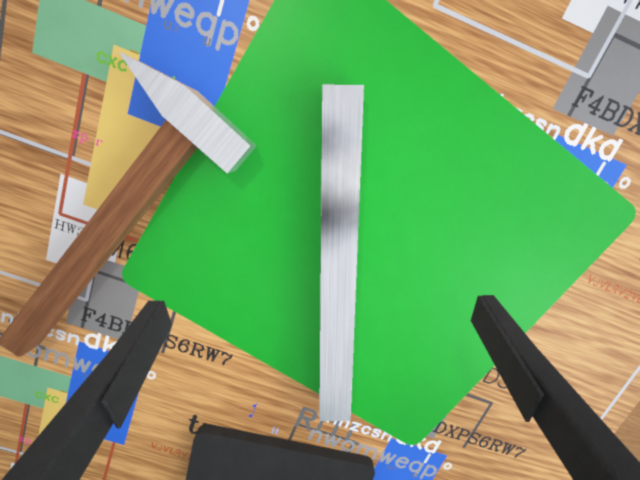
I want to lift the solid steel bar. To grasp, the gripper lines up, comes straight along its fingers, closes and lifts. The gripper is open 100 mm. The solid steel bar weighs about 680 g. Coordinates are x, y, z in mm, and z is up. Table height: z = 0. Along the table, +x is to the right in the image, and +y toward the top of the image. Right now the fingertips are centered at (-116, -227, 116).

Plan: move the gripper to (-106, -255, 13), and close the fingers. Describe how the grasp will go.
It's held firmly, and lifts cleanly.

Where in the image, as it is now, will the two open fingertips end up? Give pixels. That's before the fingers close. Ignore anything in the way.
(257, 274) and (412, 272)

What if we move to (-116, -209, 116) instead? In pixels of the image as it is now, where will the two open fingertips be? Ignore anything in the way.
(161, 259) and (481, 254)

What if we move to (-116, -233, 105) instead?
(183, 315) and (458, 310)
